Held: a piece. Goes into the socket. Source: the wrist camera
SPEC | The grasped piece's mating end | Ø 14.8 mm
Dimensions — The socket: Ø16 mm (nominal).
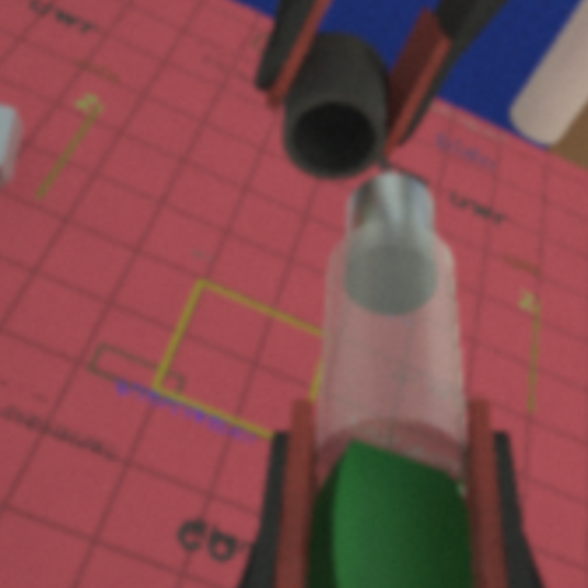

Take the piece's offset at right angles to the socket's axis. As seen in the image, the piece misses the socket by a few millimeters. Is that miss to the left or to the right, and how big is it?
To the right, 10 mm
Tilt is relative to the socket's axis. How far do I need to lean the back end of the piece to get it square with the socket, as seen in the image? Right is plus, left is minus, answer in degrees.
2.7°
